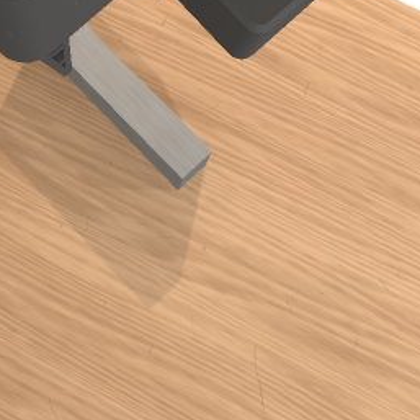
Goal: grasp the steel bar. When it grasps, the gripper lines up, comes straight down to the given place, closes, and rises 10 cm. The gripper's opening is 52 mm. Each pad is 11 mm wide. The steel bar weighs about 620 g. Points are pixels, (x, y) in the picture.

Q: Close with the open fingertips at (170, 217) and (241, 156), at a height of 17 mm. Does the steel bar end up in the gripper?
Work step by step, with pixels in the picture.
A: Way in: clear.
Between the pads: nothing. They close 5 mm to the side of it.
Answer: No.
